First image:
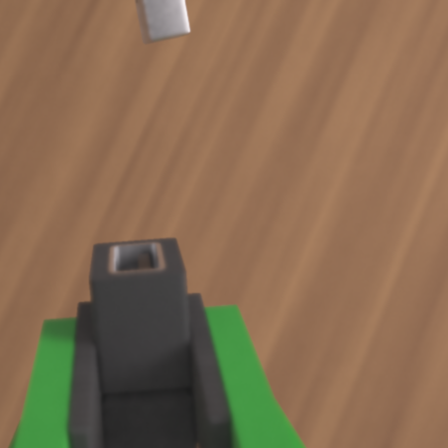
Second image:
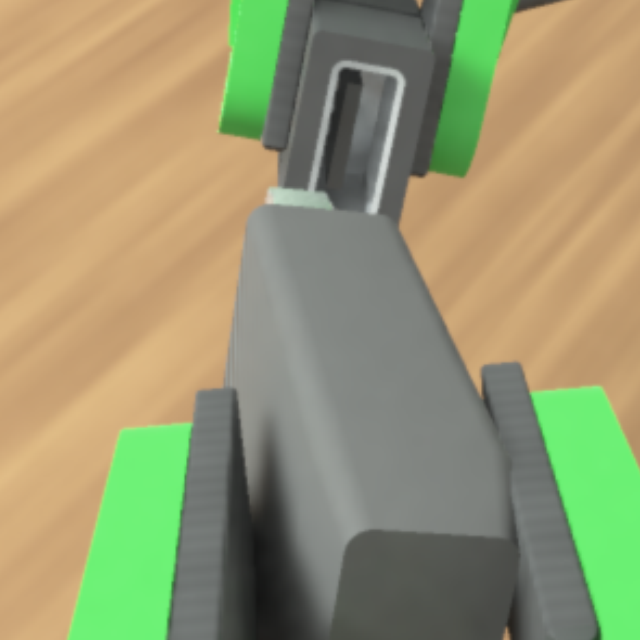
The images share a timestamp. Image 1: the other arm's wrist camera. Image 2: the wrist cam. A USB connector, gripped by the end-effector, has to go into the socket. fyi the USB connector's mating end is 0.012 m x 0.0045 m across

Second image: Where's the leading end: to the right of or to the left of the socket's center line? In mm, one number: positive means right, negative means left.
-6.1
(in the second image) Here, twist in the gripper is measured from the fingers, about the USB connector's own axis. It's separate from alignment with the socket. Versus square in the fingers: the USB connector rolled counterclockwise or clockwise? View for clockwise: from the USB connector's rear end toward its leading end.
clockwise
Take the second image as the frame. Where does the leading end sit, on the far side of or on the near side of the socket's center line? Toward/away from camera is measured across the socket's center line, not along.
far side
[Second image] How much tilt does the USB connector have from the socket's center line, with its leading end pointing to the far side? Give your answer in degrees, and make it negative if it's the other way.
-2.2
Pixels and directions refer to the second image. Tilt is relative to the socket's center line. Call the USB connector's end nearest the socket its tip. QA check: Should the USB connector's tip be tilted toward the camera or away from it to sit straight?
The tip should be tilted 2.2° away from the camera.
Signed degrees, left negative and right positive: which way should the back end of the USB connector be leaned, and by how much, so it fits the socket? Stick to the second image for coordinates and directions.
-6.5°
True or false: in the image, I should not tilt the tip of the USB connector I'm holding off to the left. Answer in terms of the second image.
True
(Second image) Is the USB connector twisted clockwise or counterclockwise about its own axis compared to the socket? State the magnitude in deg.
counterclockwise, 2.5°
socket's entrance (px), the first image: x=136, y=257
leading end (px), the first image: x=165, y=39
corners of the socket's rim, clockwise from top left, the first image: x=114, y=246, x=155, y=243, x=160, y=269, x=113, y=272
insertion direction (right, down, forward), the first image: [0.08, 0.97, 0.22]
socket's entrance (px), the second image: x=355, y=141
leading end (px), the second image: x=286, y=264
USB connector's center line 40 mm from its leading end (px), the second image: x=369, y=532
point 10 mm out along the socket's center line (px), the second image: x=359, y=175
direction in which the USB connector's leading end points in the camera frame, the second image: [-0.16, -0.37, 0.91]
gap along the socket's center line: 24.8 mm
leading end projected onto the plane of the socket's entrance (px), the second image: x=286, y=167
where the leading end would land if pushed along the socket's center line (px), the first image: x=179, y=247
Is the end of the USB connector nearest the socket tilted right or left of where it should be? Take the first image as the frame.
right
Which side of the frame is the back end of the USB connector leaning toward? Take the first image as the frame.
Left
